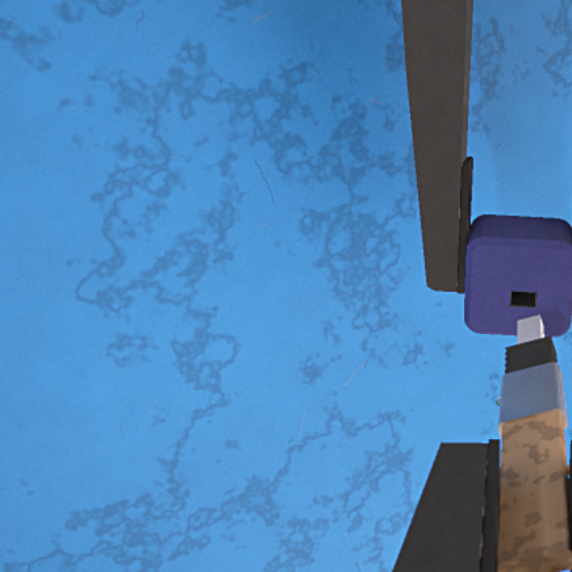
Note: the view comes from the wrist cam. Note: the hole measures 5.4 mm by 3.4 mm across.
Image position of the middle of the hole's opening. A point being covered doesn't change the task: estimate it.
(523, 299)
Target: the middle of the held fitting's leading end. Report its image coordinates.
(530, 323)
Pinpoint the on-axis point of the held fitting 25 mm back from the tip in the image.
(532, 386)
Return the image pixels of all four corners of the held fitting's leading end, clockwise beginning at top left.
(517, 320), (539, 314), (543, 325), (521, 331)
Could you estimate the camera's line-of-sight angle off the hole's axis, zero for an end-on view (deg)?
25
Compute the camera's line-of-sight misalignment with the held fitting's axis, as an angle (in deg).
27
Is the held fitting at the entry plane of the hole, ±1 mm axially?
no
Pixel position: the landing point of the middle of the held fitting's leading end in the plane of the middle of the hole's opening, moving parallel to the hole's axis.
(530, 299)
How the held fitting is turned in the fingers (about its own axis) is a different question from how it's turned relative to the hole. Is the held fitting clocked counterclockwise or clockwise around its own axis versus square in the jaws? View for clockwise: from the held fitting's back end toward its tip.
counterclockwise
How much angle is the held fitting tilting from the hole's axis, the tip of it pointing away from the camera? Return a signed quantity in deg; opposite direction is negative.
0
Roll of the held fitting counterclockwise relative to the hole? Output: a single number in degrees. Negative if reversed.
20
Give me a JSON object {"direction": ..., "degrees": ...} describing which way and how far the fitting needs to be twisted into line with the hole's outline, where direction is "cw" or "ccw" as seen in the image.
{"direction": "cw", "degrees": 20}
